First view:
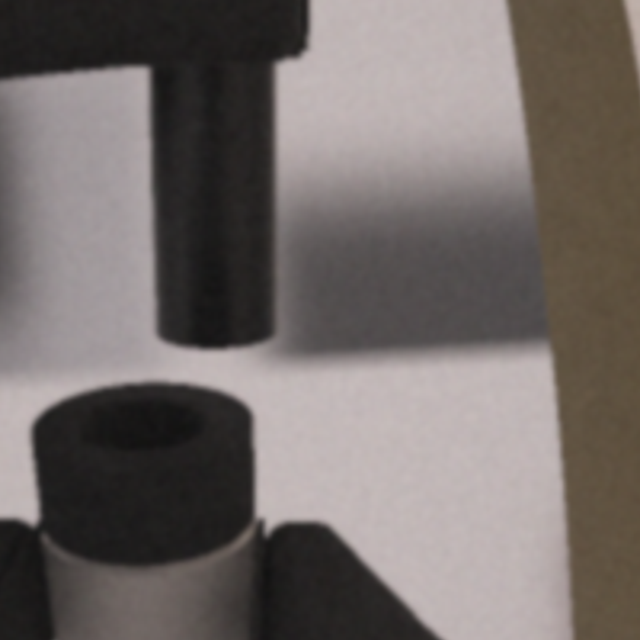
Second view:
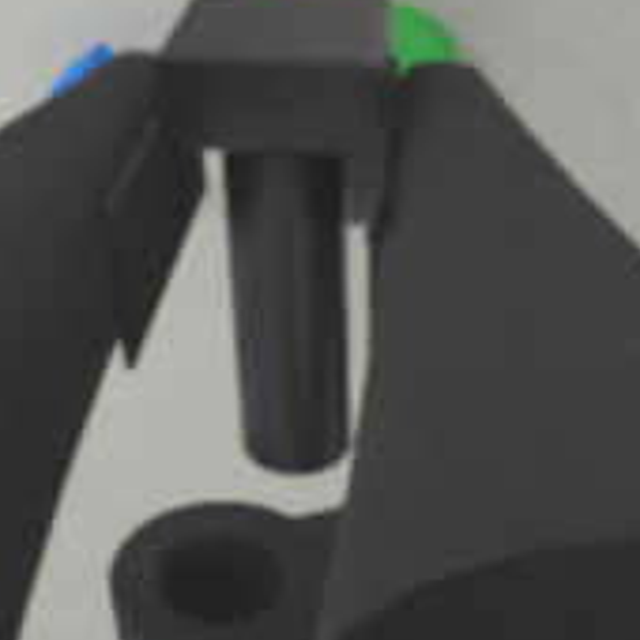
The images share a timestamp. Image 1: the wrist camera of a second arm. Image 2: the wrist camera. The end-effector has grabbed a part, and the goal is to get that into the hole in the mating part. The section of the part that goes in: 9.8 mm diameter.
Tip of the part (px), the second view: [296, 440]
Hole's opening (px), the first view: [142, 422]
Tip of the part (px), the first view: [216, 331]
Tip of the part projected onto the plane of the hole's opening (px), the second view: [299, 523]
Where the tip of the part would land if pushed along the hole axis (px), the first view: [220, 452]

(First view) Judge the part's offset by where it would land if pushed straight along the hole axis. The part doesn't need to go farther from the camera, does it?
Yes, it does.
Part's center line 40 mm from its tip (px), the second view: [280, 28]
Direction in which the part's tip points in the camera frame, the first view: [0.00, 0.95, 0.30]

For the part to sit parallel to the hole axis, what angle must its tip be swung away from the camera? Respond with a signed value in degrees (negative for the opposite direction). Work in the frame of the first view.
1
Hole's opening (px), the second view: [222, 575]
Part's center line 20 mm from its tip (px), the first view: [212, 80]
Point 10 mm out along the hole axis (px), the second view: [215, 498]
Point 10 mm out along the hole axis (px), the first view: [135, 316]

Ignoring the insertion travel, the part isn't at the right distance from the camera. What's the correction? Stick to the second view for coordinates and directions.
Bring it closer to the camera.

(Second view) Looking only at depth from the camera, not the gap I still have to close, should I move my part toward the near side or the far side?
Toward the near side.
